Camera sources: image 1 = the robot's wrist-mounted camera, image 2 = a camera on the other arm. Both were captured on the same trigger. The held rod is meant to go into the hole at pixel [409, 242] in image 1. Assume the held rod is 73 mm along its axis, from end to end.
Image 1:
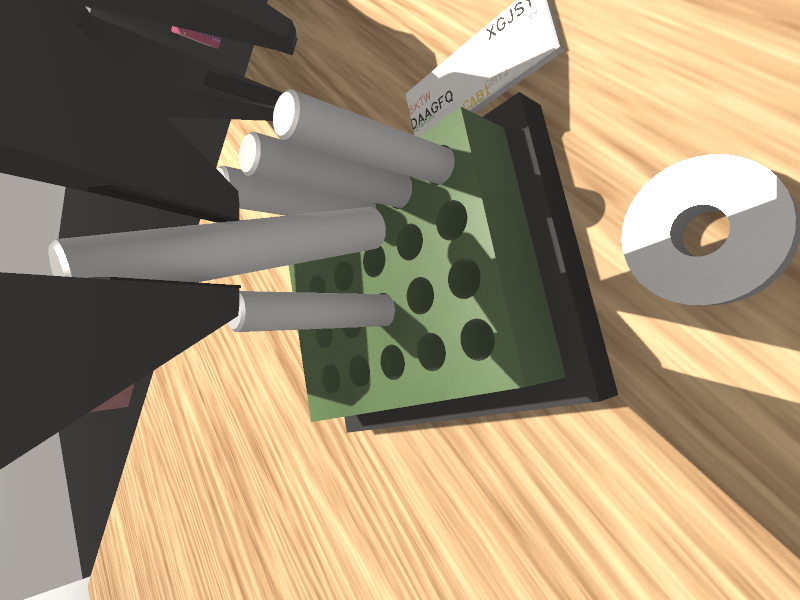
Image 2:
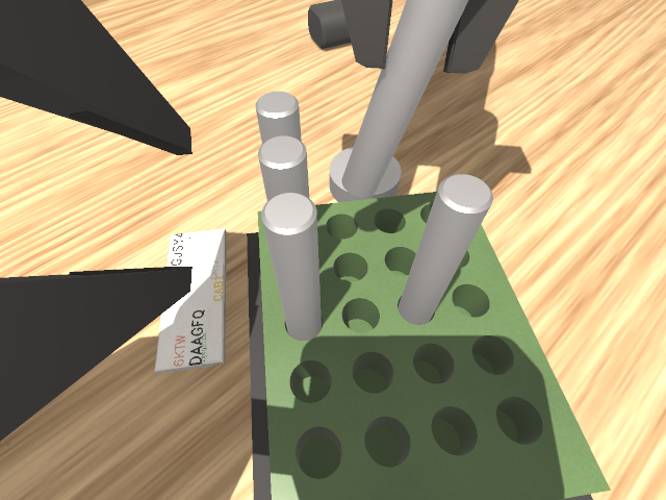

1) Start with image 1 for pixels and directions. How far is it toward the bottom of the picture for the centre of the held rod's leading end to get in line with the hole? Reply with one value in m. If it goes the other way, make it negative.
+0.0026
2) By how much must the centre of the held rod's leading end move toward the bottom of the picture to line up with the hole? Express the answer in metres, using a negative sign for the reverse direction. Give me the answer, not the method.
+0.0026
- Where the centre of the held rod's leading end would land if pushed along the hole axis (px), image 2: [353, 237]
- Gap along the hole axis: 0.0277 m
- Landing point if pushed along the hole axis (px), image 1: [439, 238]
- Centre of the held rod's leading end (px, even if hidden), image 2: [358, 185]
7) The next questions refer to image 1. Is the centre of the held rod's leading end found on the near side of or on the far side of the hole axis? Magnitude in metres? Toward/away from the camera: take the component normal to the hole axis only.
0.0131 m to the near side
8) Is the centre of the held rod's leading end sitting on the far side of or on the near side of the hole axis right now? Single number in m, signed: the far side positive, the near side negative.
-0.0131
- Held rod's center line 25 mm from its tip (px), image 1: [296, 239]
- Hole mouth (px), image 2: [350, 267]
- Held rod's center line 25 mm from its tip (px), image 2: [385, 121]
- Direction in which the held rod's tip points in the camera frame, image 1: [0.69, -0.22, 0.69]
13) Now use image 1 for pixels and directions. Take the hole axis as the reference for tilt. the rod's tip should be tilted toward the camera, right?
yes
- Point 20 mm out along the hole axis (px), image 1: [364, 235]
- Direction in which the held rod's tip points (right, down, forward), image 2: [-0.22, 0.54, 0.82]
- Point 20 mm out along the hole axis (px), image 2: [353, 233]
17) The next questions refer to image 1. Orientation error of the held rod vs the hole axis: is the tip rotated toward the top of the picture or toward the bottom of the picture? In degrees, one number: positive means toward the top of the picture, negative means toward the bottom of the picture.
+13
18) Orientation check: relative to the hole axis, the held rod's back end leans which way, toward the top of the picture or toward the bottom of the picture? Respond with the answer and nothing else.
Down
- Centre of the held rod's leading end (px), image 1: [373, 227]
